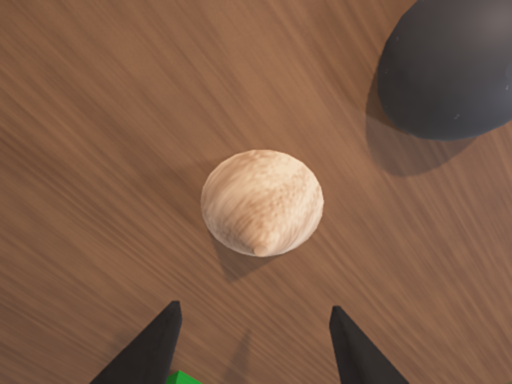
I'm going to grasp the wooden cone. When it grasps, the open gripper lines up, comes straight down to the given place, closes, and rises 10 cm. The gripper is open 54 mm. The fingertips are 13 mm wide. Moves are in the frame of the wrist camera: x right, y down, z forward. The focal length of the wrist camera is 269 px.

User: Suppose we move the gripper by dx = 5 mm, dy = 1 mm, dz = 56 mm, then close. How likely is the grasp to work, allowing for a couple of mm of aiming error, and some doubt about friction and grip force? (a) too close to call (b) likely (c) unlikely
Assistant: c

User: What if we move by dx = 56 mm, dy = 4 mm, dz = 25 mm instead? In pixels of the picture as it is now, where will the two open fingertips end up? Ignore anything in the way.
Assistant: (319, 294) and (439, 298)

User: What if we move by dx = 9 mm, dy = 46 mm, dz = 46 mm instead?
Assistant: (222, 358) and (324, 362)

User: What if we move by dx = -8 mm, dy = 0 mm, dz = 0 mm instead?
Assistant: (159, 310) and (308, 315)

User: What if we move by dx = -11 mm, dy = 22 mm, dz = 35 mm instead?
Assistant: (179, 324) and (289, 327)

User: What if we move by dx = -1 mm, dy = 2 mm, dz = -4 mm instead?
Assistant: (174, 322) and (330, 327)

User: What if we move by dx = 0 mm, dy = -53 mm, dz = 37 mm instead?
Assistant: (201, 171) and (310, 174)
